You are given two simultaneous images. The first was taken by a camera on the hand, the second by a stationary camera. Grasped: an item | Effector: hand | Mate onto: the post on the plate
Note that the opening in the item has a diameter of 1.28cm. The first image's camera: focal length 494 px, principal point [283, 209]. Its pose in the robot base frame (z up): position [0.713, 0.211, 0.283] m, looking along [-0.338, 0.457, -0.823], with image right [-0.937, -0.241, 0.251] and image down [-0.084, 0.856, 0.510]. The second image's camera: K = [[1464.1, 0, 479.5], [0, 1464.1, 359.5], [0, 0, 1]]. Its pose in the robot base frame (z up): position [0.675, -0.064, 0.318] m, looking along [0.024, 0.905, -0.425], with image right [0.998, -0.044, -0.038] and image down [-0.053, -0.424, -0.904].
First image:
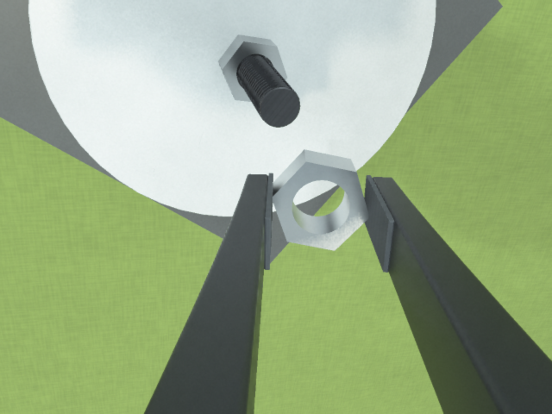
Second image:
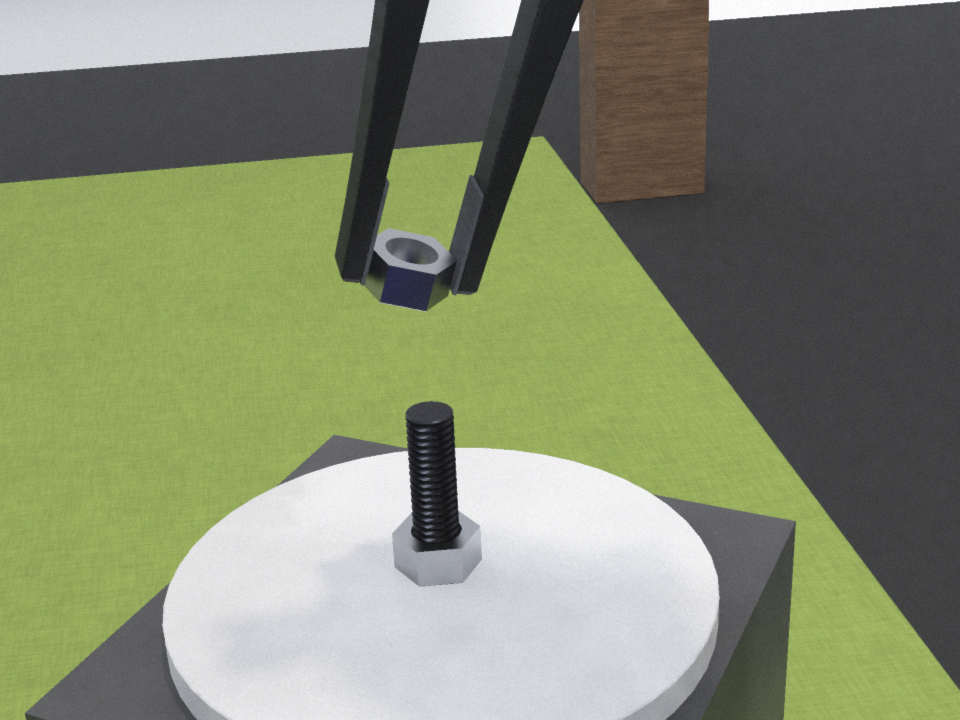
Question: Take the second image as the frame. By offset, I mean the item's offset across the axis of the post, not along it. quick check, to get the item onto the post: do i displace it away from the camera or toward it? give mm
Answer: toward the camera, 10.3 mm
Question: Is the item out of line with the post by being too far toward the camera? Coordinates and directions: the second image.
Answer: No
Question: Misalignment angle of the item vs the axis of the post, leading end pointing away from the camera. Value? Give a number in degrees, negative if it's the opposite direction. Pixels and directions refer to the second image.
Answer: 6
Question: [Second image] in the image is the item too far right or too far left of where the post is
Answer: too far left
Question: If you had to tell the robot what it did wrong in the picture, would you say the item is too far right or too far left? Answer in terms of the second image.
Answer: I'd say it's too far left.
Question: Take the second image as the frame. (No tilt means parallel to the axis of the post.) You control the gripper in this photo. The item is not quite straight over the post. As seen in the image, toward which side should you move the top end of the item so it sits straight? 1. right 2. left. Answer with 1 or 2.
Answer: 2
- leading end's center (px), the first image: [317, 191]
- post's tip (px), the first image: [280, 108]
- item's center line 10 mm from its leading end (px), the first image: [320, 207]
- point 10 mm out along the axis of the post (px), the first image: [290, 121]
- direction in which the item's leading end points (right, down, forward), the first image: [0.00, -0.38, 0.93]
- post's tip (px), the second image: [429, 411]
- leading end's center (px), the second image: [402, 288]
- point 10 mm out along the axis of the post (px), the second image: [427, 373]
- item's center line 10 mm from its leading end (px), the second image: [411, 251]
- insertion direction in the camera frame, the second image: [0.04, 0.90, 0.43]
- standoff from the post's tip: 28.0 mm
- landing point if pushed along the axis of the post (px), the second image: [409, 393]
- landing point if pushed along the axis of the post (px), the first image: [287, 144]
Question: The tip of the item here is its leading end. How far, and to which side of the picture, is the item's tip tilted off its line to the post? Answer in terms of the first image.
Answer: 14° to the right
